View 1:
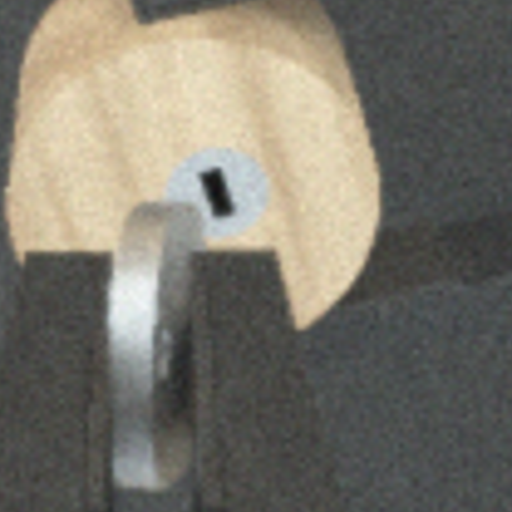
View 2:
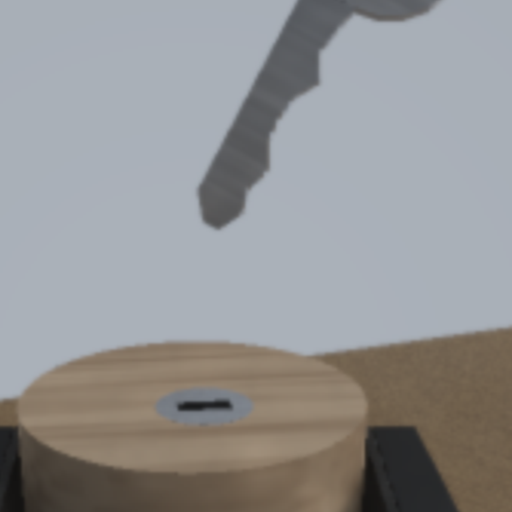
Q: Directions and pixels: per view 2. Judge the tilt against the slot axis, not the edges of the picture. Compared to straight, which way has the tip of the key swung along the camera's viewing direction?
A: Toward the camera
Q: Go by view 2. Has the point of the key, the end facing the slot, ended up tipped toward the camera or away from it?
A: Toward the camera
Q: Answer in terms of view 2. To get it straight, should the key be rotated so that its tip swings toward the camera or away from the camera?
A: Away from the camera
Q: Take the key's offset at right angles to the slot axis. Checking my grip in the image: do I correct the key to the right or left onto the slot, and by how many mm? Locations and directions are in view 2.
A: Left, 0.9 mm
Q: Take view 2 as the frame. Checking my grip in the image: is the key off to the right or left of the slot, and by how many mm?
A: Right, 0.9 mm
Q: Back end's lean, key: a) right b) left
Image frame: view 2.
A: a
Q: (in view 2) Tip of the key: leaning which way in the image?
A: Left
